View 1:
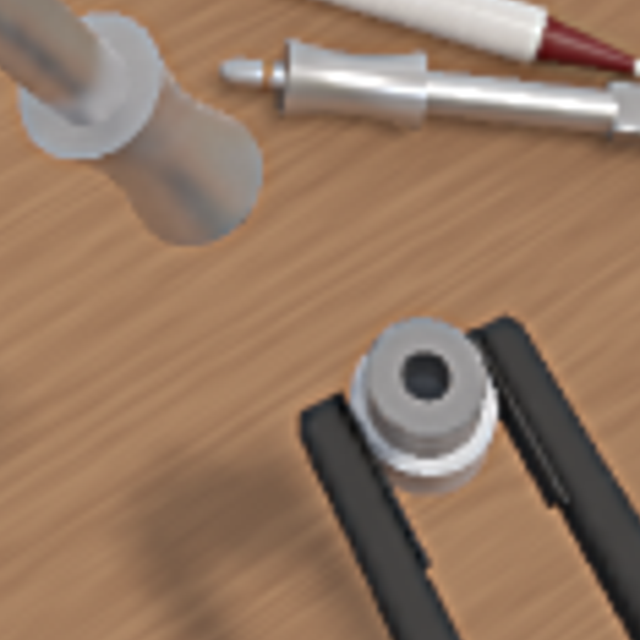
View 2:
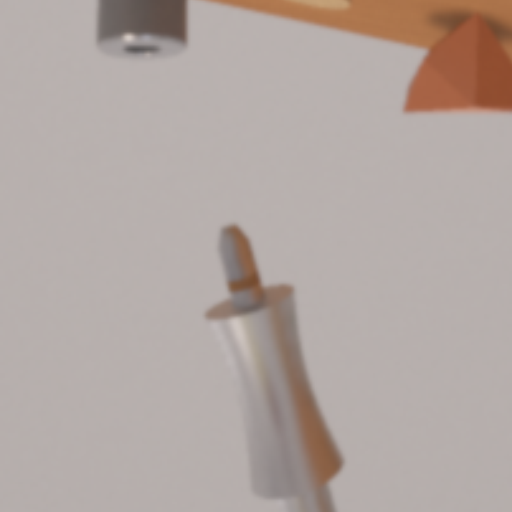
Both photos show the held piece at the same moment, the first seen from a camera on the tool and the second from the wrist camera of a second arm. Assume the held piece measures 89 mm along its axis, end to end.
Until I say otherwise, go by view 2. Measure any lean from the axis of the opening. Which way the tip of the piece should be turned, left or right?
It should be turned to the right.
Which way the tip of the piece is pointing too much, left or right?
It points too much to the left.
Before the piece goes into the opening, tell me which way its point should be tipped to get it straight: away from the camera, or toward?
Away
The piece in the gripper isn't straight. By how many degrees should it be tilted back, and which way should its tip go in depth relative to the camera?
10°, tip away from the camera
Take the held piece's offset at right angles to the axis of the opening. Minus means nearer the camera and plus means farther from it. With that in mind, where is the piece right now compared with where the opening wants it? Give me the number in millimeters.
+16 mm
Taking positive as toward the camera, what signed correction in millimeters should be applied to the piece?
+16 mm
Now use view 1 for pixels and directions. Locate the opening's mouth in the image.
(425, 375)
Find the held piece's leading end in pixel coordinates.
(237, 214)
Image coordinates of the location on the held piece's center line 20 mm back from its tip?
(153, 140)
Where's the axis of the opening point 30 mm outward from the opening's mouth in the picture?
(433, 297)
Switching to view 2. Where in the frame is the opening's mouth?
(142, 49)
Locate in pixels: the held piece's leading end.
(228, 226)
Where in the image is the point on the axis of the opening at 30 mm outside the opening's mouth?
(139, 295)
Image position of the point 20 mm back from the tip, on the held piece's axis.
(269, 372)
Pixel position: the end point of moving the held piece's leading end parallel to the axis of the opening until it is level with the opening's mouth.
(224, 74)
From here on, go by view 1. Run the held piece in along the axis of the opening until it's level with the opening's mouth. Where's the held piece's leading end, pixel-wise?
(251, 276)
